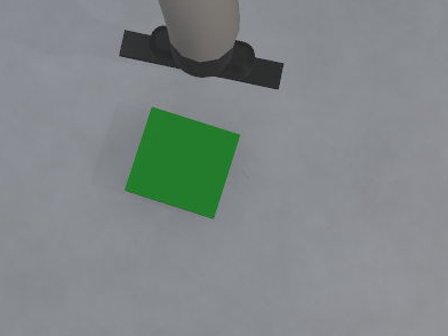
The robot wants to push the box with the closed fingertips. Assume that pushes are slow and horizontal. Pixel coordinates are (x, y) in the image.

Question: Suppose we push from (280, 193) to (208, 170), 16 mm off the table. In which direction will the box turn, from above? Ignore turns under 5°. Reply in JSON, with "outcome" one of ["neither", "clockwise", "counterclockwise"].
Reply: {"outcome": "neither"}
